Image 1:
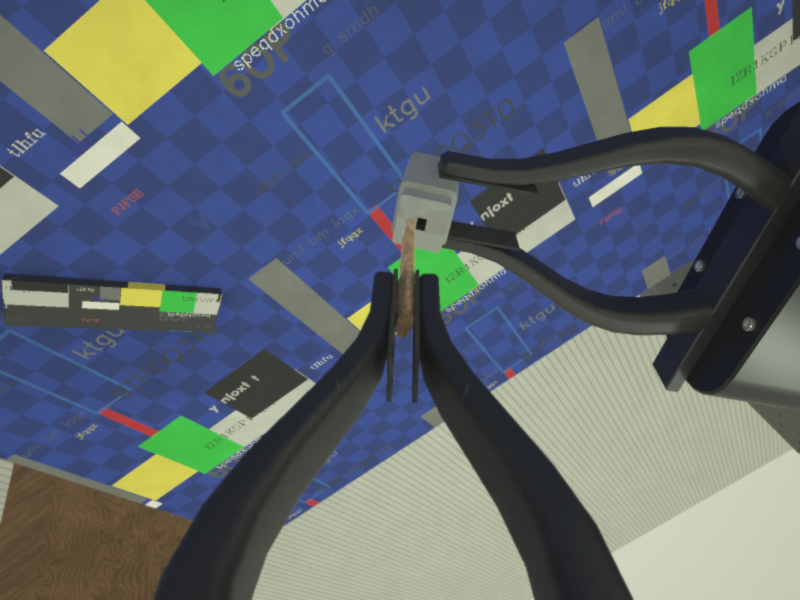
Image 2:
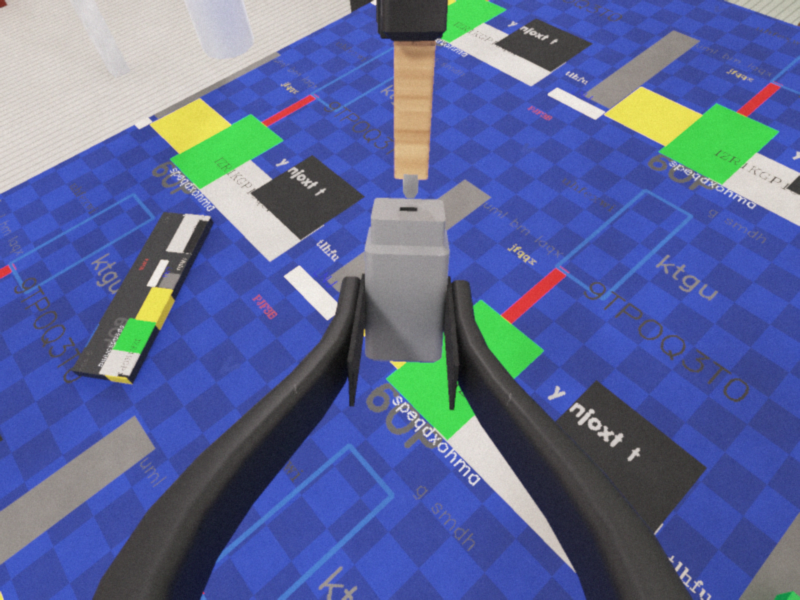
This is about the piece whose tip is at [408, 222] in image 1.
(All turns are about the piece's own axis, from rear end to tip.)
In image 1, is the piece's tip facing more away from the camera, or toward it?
Away
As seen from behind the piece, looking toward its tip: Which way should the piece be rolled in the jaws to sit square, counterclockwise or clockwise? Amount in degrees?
Counterclockwise, 11.4 degrees
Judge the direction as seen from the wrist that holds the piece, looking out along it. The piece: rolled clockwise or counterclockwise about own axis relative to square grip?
Clockwise
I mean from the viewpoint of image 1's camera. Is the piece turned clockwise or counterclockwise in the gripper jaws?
Clockwise
